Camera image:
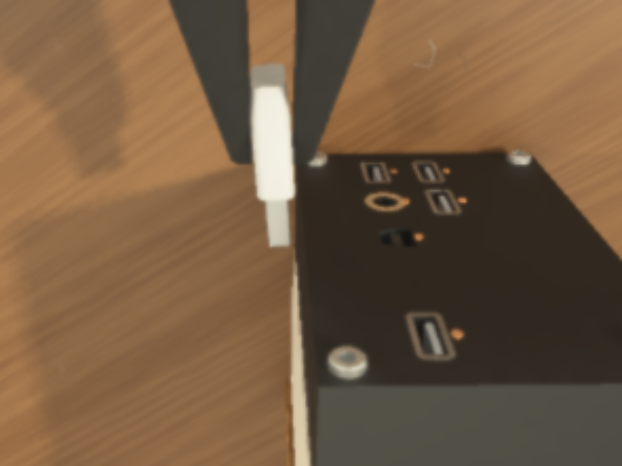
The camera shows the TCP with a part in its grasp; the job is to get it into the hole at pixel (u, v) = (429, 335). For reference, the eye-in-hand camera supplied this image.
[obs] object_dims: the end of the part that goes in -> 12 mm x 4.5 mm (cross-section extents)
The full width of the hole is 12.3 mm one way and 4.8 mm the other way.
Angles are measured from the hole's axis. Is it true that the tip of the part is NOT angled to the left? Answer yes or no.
yes
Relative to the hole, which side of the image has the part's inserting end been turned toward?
Right
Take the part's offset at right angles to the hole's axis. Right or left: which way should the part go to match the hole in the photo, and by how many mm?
Right, 31.7 mm
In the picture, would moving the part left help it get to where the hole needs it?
No
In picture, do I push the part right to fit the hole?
Yes
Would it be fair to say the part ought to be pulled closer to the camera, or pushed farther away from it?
pulled
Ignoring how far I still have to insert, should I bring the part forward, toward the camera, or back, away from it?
I should bring it forward.
